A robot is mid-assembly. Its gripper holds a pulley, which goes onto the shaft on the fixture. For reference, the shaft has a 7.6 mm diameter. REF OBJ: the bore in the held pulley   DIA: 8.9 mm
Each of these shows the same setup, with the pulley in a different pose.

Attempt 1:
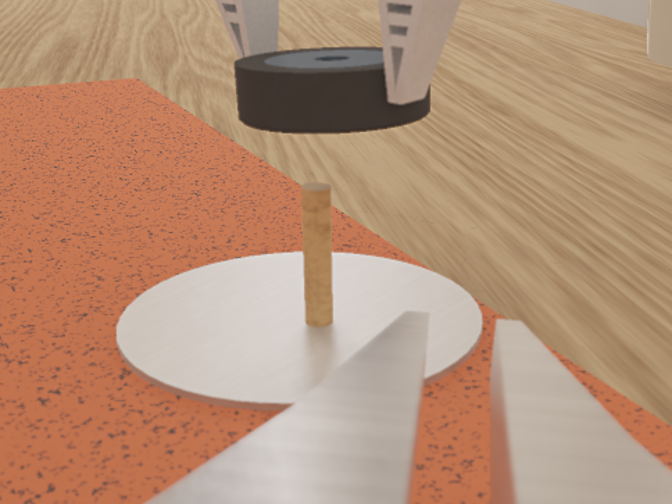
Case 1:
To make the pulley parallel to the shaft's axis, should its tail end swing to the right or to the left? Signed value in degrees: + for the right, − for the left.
2
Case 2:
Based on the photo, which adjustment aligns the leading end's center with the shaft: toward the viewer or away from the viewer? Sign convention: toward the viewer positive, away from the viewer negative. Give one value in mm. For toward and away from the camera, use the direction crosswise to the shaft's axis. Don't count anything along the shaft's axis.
4.8
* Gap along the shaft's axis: 17.2 mm

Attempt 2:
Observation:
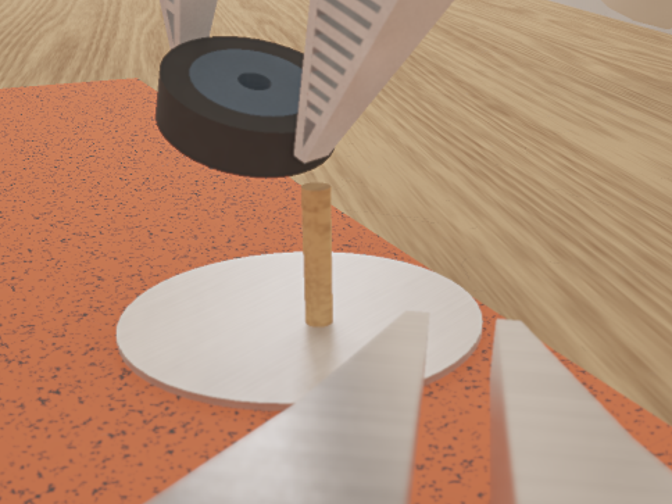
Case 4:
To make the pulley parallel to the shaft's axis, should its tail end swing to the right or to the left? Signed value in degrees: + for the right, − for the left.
-11
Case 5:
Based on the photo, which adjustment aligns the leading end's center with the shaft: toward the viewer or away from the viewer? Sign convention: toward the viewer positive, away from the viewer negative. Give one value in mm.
21.8
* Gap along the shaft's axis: 10.6 mm
